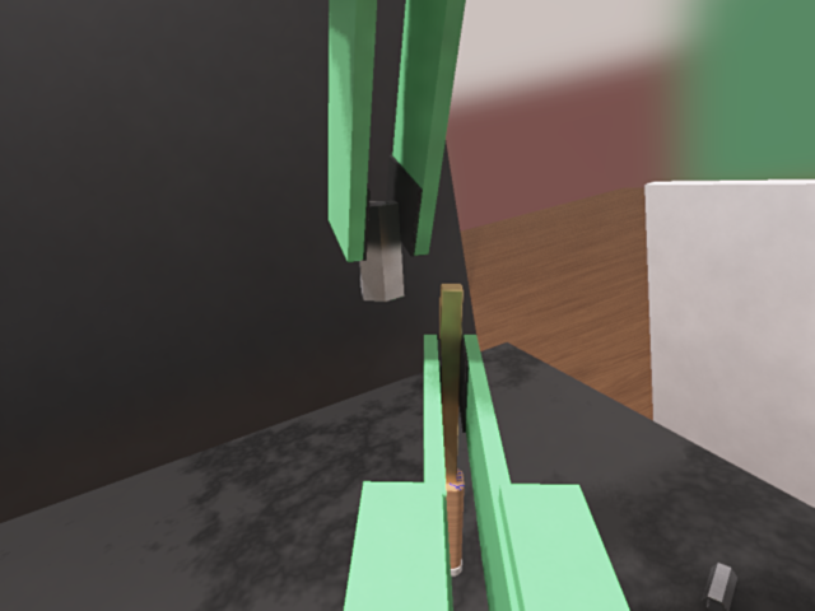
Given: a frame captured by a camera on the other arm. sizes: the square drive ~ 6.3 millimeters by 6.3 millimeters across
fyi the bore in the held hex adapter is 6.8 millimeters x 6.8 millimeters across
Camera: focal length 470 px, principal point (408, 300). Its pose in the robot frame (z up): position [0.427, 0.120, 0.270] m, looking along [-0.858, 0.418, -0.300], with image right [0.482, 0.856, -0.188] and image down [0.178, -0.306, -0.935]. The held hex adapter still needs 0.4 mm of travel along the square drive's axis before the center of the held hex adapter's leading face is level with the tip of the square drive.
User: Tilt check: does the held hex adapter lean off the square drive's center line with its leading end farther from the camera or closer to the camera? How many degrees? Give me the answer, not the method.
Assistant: 0°

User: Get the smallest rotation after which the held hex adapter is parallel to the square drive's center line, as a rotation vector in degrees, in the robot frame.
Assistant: [-2, 2, 0]

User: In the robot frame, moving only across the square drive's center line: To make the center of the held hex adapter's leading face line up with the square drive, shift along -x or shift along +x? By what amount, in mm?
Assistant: +x, 1.6 mm

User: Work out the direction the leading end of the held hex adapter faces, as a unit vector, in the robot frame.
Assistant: [-0.08, -0.11, -0.99]

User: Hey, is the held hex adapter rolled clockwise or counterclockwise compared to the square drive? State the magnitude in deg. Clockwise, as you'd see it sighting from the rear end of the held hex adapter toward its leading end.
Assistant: Counterclockwise, 12°

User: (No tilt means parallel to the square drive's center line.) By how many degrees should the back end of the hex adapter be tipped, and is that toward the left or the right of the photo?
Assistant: 3°, toward the right.

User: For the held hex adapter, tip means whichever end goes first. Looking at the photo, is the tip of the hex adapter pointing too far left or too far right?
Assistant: It's pointing too far right.

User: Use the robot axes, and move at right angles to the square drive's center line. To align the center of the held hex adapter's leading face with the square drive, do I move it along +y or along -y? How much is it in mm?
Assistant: +y, 21.7 mm

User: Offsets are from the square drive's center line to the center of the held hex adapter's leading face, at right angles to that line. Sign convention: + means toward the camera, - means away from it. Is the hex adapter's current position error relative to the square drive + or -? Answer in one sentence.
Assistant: The error is +.

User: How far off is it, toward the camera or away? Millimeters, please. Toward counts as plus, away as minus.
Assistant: +9.7 mm

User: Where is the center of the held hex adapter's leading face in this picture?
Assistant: (382, 295)

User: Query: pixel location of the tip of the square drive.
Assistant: (451, 286)

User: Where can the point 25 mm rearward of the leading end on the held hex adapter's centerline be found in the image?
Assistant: (375, 204)

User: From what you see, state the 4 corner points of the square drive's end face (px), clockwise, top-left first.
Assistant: (441, 284), (460, 284), (461, 289), (442, 289)

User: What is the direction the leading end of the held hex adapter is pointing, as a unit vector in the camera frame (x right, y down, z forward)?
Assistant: [0.06, 0.95, 0.32]

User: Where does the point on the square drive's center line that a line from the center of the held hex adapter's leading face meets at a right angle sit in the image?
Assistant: (451, 285)

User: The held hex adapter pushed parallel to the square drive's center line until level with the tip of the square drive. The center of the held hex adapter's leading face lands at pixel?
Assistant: (382, 296)

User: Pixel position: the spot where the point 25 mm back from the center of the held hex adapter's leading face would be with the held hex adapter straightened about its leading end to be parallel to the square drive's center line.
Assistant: (380, 204)
